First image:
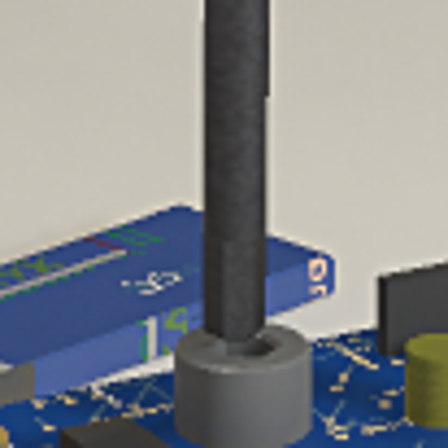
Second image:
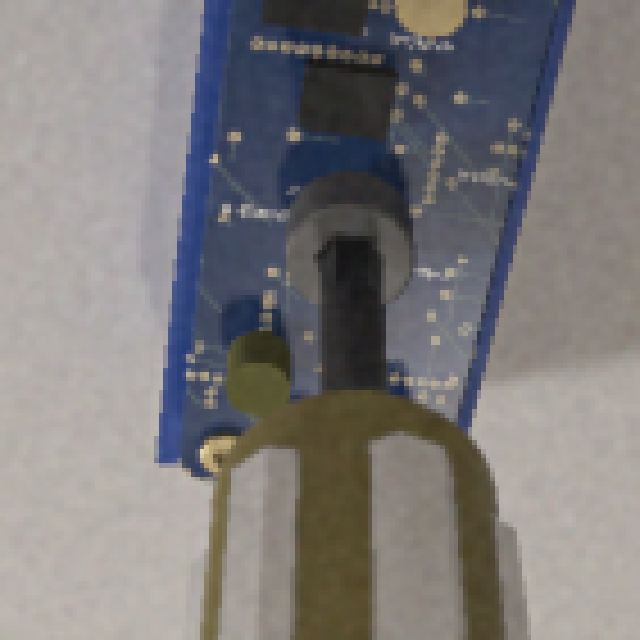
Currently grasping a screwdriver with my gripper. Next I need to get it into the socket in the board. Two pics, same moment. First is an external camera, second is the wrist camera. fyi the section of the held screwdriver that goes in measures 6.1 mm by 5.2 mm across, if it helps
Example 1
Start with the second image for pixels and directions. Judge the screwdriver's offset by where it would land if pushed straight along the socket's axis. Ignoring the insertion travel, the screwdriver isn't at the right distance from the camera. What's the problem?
It's too close to the camera.
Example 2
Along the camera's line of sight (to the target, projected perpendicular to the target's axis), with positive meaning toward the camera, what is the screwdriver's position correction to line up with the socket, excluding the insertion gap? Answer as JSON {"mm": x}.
{"mm": -1.0}
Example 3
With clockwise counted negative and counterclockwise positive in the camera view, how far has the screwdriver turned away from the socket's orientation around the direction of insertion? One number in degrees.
+10°
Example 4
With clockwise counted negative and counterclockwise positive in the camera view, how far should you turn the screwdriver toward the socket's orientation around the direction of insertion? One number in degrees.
-10°
